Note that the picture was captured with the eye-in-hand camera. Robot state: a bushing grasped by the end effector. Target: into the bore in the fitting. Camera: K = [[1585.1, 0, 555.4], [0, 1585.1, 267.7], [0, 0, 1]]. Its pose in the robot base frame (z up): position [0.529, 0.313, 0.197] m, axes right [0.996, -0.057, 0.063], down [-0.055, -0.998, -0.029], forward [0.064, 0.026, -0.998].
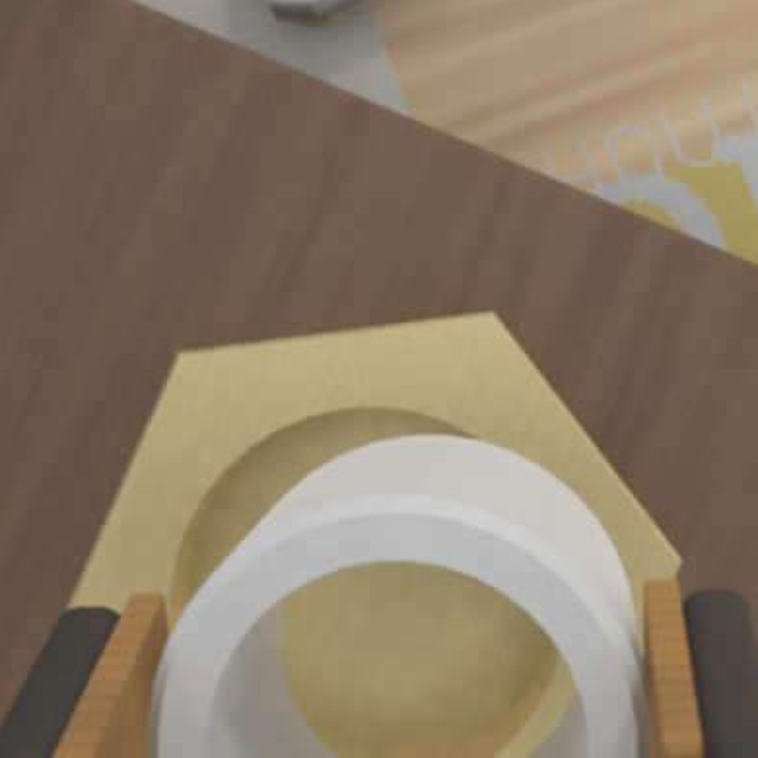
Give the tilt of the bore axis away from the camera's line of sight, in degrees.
11°

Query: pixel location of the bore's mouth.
(369, 604)

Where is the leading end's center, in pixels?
(431, 637)

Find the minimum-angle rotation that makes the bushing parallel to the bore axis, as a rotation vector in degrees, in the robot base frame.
[-4, 4, 0]

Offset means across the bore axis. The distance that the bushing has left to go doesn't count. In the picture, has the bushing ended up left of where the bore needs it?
No

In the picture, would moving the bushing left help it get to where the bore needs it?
Yes

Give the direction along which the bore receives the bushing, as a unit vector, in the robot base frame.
[0.00, 0.00, -1.00]

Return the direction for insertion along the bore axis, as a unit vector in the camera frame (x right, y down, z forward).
[-0.06, 0.03, 1.00]

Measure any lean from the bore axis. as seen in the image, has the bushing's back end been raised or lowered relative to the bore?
it's been lowered.

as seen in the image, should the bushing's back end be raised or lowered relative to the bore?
it should be raised.

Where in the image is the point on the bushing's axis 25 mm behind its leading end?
(398, 747)

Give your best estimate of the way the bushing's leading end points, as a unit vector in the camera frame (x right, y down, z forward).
[0.01, -0.05, 1.00]

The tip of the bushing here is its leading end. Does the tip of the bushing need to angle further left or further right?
Further left

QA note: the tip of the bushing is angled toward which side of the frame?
Right

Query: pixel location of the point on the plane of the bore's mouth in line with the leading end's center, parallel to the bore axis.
(435, 585)

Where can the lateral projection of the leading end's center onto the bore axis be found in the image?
(353, 660)

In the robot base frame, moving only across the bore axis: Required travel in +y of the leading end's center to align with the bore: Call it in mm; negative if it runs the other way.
-1

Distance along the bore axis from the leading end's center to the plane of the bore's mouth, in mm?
Can't tell exactly from nearly end-on: about 22 to 39 mm. A look from the side would help.
